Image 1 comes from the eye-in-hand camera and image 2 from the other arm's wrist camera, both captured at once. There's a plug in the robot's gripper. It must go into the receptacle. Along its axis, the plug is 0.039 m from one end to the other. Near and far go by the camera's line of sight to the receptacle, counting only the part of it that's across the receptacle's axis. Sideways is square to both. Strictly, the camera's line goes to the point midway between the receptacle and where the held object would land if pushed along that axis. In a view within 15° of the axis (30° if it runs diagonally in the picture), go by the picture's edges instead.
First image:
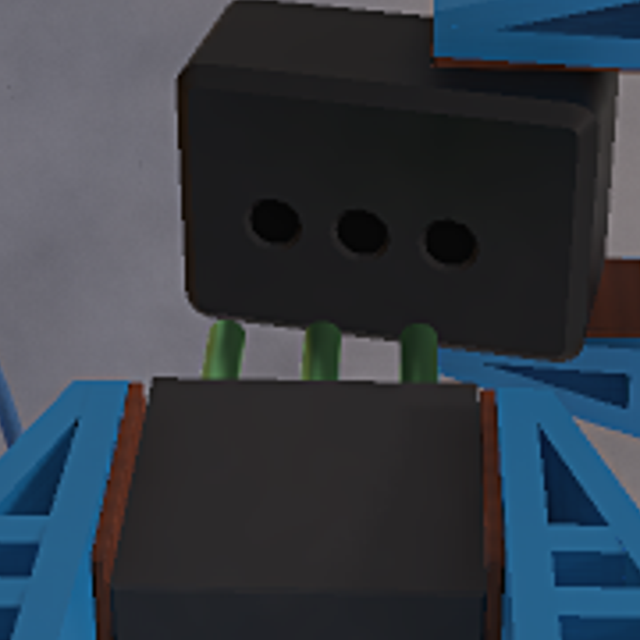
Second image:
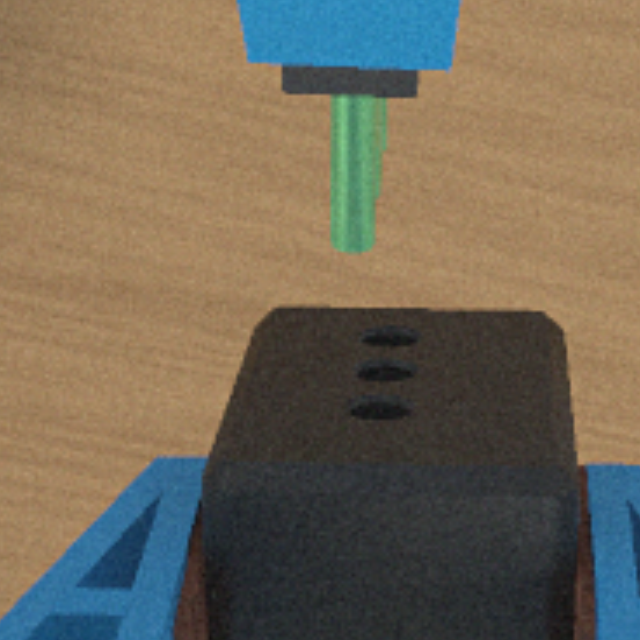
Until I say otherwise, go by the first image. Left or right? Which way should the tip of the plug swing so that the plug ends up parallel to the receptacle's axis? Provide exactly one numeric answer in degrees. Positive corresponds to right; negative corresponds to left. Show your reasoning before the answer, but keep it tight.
Tip at x=322, y=337
30 mm back along its center line: x=305, y=559
If it were straight, that would be at x=220, y=560
The difference has a component of 75.9 px right
At about 14.06 px/mm, that's 75.9 / 14.06 = 5.4 mm
Its tail end leans asin(5.4 / 30) = 10° that way, so its tip points left
So: +10

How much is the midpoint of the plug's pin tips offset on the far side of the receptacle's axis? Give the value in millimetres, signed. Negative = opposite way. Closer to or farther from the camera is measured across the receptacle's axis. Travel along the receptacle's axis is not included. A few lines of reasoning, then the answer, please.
The first image: tip at x=322, y=337, receptacle at x=359, y=235
The second image: tip at x=360, y=192, receptacle at x=384, y=370
Let g be the gap along the axis, d the offset away from the first image's camera, and s the offset to the right in the first image
s ≈ 0.8 mm
In the first image it looks 9.0 mm out along the axis: 0.54 g + 0.84 d = 9.0
In the second image it looks 13.2 mm out along the axis: 0.94 g + 0.14 d - 0.31 s = 13.2
Solving: g = 14.1 mm, d = 1.7 mm
So: +1.7

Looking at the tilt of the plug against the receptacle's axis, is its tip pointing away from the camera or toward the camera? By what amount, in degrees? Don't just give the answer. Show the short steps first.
Tip at x=322, y=337
30 mm back along its center line: x=305, y=559
If it were straight, that would be at x=220, y=560
The difference has a component of 29.7 px toward the camera
At about 10.58 px/mm, that's 29.7 / 10.58 = 2.8 mm
Its tail end leans asin(2.8 / 30) = 5° that way, so its tip points away from the camera
So: Away, 5°
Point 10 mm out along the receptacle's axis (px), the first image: x=333, y=293
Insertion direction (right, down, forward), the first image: [0.21, -0.51, 0.83]
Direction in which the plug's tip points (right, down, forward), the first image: [0.01, -0.51, 0.86]
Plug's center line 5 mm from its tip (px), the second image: x=360, y=131
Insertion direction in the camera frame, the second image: [-0.02, 0.94, 0.34]
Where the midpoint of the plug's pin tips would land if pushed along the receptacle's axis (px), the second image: x=361, y=370
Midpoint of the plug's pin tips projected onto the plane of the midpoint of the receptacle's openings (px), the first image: x=361, y=253

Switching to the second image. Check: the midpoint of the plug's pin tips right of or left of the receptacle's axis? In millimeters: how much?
Left, 1.8 mm

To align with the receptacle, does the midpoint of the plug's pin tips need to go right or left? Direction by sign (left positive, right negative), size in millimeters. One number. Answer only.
-1.8

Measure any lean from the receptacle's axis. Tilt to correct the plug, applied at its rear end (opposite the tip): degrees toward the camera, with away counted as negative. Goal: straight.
-12°

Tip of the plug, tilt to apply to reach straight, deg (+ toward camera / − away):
12°

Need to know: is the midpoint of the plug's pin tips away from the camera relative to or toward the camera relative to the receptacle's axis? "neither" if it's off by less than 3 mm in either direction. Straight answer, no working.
neither
